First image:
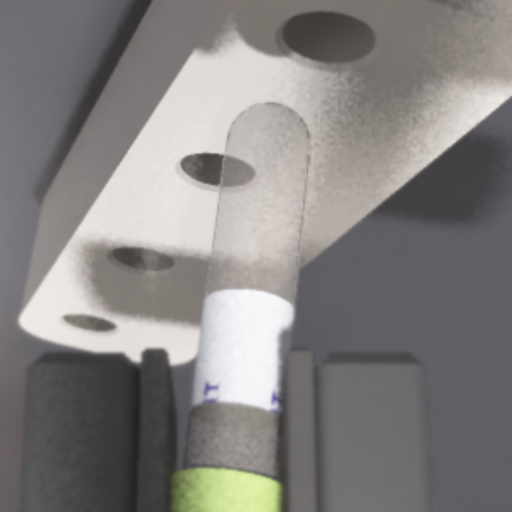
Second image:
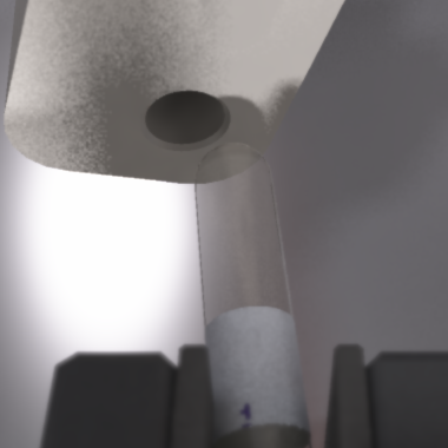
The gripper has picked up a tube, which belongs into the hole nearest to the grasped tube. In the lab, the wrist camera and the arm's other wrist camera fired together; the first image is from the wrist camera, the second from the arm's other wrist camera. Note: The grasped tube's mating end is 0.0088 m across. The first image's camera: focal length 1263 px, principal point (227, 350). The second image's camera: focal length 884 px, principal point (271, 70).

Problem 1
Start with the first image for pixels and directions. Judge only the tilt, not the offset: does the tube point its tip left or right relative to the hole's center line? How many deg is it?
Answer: left, 1°
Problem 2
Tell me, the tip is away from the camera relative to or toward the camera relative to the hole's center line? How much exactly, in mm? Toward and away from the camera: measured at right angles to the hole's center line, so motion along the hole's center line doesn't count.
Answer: away, 2.2 mm
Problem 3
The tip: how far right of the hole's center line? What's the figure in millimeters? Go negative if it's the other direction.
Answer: -4.7
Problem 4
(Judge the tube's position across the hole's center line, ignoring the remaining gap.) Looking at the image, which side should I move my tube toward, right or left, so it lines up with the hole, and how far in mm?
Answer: Right, 4.7 mm
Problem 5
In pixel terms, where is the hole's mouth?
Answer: (328, 42)
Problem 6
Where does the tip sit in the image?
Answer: (272, 108)
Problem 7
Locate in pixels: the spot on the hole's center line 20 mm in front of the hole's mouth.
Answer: (305, 217)
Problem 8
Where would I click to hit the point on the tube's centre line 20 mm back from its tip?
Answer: (251, 286)
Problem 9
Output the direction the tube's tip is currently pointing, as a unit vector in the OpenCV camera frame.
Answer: [0.12, -0.93, 0.34]
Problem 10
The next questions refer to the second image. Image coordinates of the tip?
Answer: (230, 151)
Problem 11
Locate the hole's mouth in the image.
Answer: (185, 121)
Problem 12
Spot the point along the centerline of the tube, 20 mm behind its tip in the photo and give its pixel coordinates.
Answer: (247, 308)
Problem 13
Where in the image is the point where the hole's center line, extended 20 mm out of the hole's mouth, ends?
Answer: (198, 262)
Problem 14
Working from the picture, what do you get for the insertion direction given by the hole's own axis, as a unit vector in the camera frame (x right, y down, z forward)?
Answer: [-0.14, -0.70, 0.70]
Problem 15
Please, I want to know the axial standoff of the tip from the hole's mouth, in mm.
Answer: 7.2 mm
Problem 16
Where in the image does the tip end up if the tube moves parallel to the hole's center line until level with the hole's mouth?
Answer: (223, 105)
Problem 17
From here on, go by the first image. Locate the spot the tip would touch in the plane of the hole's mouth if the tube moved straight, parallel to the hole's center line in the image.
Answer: (281, 48)
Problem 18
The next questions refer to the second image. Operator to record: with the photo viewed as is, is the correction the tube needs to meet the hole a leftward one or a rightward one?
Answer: Leftward
